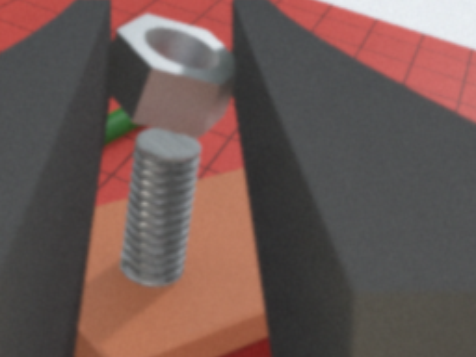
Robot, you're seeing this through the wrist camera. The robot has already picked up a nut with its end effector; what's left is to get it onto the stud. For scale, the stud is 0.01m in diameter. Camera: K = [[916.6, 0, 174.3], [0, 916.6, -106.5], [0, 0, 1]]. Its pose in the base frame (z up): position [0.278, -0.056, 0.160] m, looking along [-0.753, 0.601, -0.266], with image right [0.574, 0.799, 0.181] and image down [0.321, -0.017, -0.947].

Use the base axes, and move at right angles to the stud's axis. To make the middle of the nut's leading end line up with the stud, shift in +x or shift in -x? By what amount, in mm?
3.4 mm -x
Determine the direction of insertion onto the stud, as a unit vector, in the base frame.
[0.10, 0.00, -1.00]
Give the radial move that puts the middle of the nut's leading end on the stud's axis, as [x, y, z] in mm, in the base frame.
[-3.4, 5.0, -0.3]
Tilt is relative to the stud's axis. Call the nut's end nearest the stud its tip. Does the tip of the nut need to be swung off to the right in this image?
Yes.
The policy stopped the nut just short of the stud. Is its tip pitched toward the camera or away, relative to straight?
Its tip is pitched away from the camera.
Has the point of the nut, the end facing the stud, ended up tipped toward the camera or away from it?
Away from it
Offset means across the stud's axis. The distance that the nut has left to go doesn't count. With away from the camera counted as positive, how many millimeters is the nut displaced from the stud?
-5.8 mm
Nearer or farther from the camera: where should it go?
farther
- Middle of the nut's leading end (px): [161, 100]
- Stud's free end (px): [168, 141]
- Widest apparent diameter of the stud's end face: 65 px
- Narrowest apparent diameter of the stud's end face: 30 px
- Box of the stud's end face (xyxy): [136, 126, 200, 157]
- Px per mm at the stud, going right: 6.8
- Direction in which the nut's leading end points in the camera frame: [-0.32, 0.91, 0.26]
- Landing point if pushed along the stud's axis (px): [154, 158]
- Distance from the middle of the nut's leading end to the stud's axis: 6.1 mm
